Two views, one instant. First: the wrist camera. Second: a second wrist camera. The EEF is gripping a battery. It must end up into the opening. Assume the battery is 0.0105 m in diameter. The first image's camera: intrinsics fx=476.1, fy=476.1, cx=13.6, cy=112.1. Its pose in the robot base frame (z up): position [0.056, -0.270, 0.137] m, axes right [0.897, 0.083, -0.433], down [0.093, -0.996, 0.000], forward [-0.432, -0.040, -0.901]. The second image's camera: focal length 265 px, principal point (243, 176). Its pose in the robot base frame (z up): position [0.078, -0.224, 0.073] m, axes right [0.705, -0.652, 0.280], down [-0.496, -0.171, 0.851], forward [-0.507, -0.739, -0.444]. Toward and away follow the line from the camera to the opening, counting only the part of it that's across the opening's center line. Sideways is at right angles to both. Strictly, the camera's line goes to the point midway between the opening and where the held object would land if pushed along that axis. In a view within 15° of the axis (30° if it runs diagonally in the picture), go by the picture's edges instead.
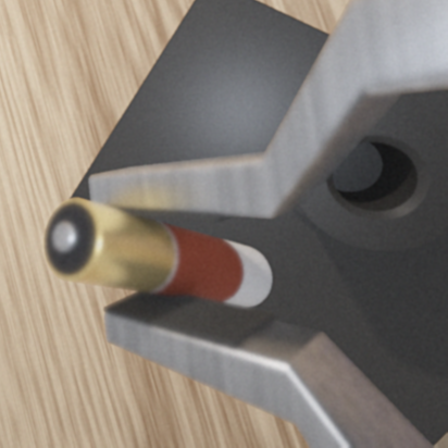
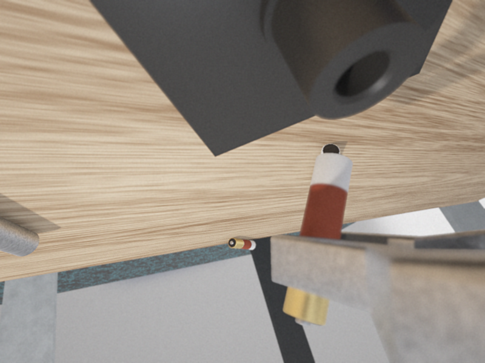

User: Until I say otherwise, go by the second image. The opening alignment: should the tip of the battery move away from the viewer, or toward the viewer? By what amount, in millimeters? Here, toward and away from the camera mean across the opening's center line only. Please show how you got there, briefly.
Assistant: The second image: tip at (334, 160), opening at (364, 79)
The first image: tip at (242, 275), opening at (375, 177)
Let g be the gap along the axis, d the offset away from the second image's camera, and s the offset to the right in the second image
s ≈ -15.4 mm
In the second image it looks 14.2 mm out along the axis: 0.84 g + 0.53 d + 0.08 s = 14.2
In the first image it looks 25.9 mm across the axis (down is positive): 0.97 d - 0.26 s = 25.9
Solving: g = 4.1 mm, d = 22.6 mm
Answer: 22.6 mm toward

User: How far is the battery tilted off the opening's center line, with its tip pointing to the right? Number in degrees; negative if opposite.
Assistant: 31
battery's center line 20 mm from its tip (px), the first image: (177, 261)
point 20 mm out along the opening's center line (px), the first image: (413, 196)
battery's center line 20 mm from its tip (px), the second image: (321, 224)
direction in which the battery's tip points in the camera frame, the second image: [0.28, -0.91, 0.31]
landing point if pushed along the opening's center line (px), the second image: (328, 150)
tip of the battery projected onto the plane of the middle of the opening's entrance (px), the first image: (242, 269)

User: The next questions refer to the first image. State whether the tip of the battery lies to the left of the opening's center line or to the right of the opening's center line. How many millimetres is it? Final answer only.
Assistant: 20.3 mm left
